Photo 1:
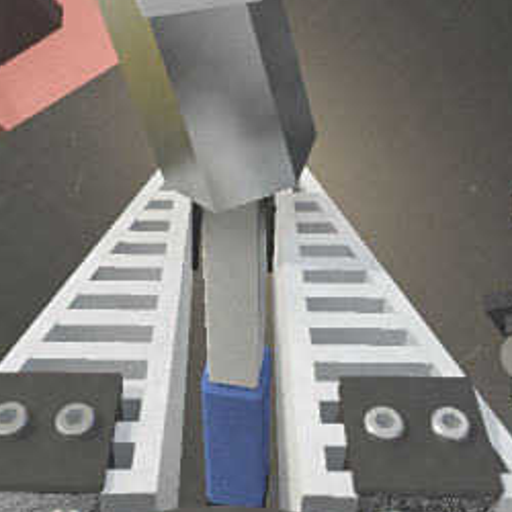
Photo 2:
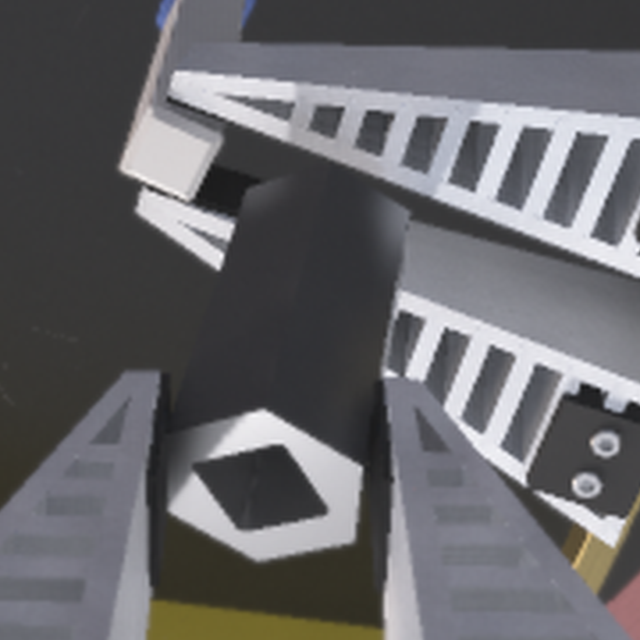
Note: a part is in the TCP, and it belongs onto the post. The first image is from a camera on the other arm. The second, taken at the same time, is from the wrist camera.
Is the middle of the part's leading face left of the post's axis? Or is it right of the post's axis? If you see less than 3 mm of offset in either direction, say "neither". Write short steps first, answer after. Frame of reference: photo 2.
Leading end at [325, 235], post at [170, 157]
Gap along the axis ≈ 16.5 mm
Pushed straight on, it lands at [325, 189]
Its miss has a component of 158.5 px right
Scale that way ≈ 6.4 px/mm
Offset = 158.5 / 6.4 = 24.8 mm
Final answer: Right
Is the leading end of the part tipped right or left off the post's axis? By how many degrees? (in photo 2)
7° right
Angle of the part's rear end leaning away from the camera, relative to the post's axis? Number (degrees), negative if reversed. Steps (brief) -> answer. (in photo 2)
If it were straight, the part would be seen about 26° from end-on
It's seen about 40° from end-on
Its rear end leans 40 - 26 = 14° away from the camera, so its leading end points toward the camera
Final answer: +14
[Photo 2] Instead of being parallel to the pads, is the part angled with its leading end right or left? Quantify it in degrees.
10° right
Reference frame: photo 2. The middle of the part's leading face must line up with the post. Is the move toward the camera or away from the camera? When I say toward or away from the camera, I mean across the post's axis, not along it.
Toward
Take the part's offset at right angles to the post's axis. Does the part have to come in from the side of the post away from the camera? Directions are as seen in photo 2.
Yes
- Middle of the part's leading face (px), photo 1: [242, 161]
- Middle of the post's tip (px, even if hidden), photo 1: [234, 143]
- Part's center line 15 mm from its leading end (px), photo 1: [219, 89]
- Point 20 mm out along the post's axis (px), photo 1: [233, 64]
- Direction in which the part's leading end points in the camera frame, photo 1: [0.25, 0.84, 0.49]
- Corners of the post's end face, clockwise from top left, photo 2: [152, 114], [215, 143], [186, 198], [125, 170]
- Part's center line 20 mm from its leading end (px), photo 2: [302, 326]
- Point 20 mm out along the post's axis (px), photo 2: [156, 212]
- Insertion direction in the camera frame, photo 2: [0.03, -0.45, 0.89]
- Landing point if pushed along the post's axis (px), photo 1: [242, 229]
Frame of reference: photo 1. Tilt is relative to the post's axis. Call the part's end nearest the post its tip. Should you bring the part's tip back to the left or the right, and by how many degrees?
The left, 14°
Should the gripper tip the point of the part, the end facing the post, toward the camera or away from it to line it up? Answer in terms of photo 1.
Away from it
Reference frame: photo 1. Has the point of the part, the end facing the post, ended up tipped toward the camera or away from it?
Toward the camera
